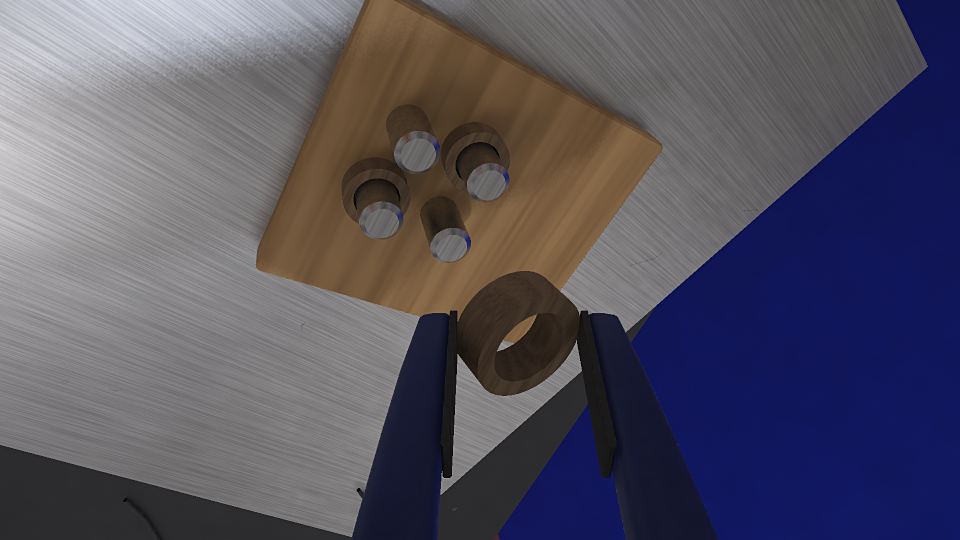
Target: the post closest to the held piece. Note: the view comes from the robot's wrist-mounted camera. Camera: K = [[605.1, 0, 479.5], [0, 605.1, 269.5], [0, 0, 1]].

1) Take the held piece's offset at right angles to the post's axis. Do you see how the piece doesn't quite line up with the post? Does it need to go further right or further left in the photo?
It needs to go further left.
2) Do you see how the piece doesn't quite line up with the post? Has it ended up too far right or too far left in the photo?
It's ended up too far right.
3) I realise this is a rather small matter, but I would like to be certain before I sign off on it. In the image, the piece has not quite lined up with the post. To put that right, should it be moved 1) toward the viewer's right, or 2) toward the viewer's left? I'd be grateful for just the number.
2
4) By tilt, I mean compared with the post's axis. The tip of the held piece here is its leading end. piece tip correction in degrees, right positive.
16
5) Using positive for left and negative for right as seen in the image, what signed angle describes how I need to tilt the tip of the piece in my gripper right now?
-16°
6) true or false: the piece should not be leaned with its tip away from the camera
false
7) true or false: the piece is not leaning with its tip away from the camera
true
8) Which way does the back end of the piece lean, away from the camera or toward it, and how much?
Away from the camera, 5 degrees.
